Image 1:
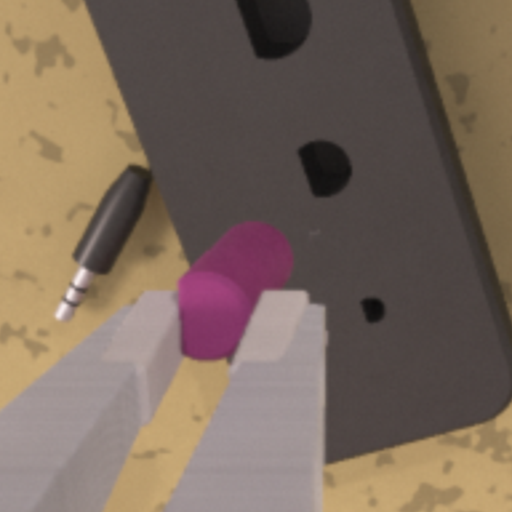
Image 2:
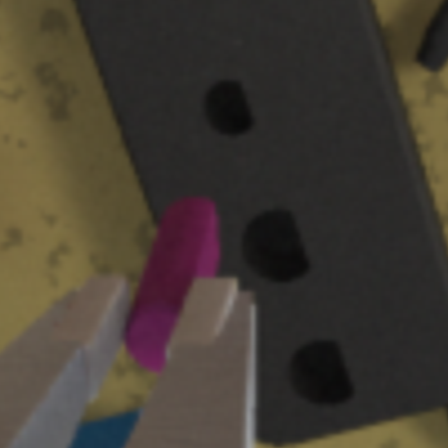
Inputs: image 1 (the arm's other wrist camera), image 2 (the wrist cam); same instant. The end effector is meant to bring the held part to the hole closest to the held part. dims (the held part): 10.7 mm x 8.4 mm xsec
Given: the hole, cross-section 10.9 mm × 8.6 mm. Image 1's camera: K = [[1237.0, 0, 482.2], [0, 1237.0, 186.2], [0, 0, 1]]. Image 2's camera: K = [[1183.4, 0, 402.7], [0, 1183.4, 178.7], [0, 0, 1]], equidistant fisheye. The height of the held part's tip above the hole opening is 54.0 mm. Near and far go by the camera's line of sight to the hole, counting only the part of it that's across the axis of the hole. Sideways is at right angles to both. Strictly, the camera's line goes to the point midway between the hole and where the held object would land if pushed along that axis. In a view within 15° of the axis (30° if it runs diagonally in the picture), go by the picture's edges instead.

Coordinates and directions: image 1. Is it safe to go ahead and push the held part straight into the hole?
No. Swing the held part's back end 4 deg right and 7 deg to the far side, pivoting on its tip. Roll it 17 deg counterclockwise, as seen from its back end. Shift the held part 0.4 cm right and 0.2 cm to the far side. Then push it straight in.
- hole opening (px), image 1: (321, 169)
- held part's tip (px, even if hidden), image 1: (255, 258)
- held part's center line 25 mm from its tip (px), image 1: (214, 307)
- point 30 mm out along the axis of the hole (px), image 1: (298, 225)
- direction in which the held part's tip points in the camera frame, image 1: [0.01, -0.17, 0.98]
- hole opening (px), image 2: (231, 107)
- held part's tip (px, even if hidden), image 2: (197, 227)
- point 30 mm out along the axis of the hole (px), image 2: (206, 154)
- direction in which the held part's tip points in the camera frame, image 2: [-0.01, -0.44, 0.90]
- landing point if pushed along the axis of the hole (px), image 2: (244, 127)
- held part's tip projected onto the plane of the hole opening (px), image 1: (307, 148)

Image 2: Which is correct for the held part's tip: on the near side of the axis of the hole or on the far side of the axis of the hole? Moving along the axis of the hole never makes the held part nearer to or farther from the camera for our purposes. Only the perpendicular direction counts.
far side

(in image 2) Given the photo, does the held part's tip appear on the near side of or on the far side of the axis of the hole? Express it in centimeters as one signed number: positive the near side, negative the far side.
-0.2
